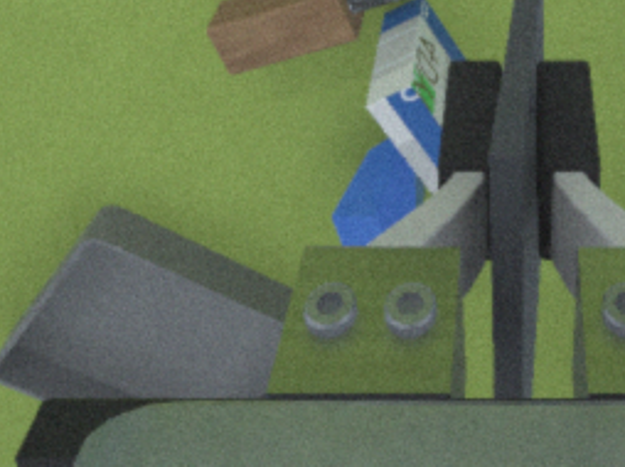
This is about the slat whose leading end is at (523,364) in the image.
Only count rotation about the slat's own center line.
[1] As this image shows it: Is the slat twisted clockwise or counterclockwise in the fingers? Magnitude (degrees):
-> Clockwise, 4.3°
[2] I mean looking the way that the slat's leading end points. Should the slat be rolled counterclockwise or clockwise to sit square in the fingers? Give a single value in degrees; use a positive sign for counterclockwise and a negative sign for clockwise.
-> 4.3
